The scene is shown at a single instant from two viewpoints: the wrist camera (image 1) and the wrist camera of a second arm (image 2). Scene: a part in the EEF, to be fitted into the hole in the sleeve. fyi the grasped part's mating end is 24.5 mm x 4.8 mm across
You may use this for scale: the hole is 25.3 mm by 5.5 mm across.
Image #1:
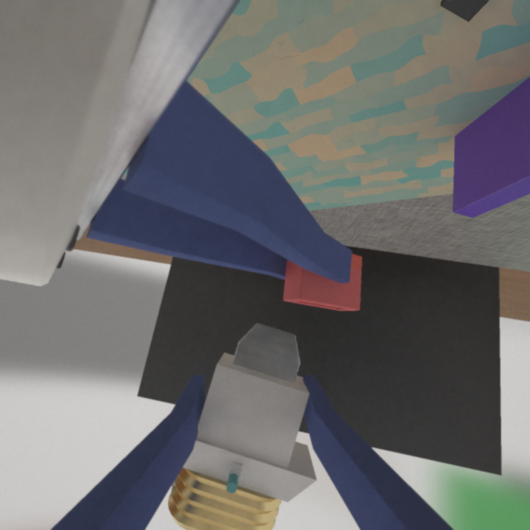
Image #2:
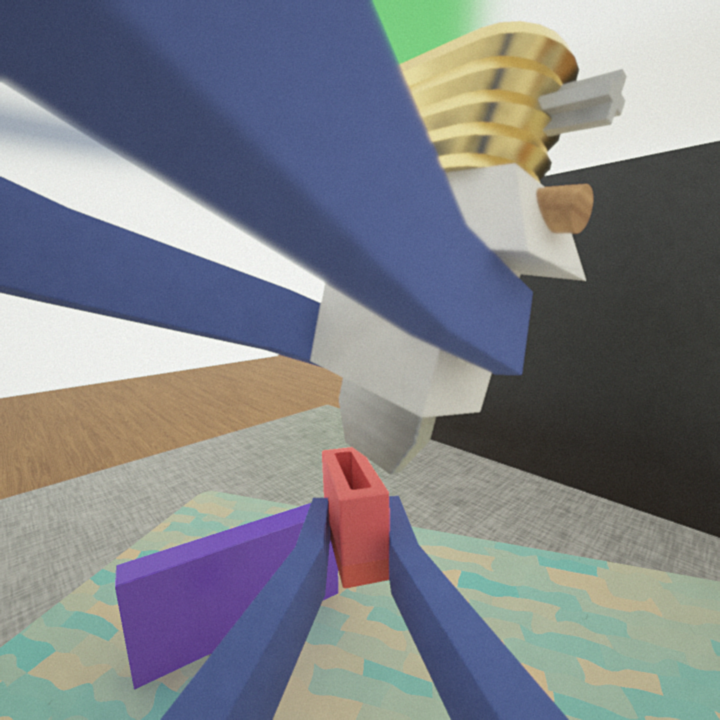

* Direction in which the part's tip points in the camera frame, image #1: [0.29, -0.96, 0.04]
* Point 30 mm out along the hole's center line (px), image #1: (316, 379)
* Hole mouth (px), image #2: (350, 468)
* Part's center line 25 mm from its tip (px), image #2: (396, 346)

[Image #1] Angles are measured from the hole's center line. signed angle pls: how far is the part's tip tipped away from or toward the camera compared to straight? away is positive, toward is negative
-7°

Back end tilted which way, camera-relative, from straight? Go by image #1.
Away from the camera.
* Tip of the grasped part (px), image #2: (370, 456)
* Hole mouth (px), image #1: (322, 305)
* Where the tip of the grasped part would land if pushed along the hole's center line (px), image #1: (278, 298)

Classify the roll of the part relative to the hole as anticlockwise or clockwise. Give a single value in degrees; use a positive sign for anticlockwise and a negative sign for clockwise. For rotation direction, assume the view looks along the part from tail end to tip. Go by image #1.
27
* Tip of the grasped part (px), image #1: (275, 329)
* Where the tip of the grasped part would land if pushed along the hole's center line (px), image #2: (372, 506)

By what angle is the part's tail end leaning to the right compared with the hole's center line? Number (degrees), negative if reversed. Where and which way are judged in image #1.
-12

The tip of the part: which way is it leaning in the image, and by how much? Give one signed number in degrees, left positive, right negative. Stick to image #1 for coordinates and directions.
-12°

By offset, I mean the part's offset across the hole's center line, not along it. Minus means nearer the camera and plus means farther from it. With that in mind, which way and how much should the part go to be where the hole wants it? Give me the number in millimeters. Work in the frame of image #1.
+12 mm

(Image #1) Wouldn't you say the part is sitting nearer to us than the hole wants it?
Yes

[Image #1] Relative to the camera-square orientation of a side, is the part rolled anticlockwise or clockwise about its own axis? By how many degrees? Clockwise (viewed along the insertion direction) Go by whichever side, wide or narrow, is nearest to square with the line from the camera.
4 degrees clockwise

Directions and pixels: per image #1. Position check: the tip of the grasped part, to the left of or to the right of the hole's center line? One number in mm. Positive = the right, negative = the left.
-18

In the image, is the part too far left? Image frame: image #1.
Yes
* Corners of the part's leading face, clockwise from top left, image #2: (344, 442), (354, 440), (400, 472), (390, 474)
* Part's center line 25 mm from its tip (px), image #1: (256, 392)

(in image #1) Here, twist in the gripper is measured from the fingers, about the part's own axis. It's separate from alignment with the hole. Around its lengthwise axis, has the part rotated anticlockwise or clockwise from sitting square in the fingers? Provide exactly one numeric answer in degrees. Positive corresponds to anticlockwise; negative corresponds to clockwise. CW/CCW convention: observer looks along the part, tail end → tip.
2

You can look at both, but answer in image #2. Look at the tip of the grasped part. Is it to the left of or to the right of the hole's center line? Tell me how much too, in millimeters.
5 mm right

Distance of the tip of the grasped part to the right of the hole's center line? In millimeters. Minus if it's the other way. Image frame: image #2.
5

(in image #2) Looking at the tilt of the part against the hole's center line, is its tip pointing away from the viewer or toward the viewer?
Away

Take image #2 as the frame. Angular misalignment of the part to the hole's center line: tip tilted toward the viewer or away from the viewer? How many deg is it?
3 degrees away
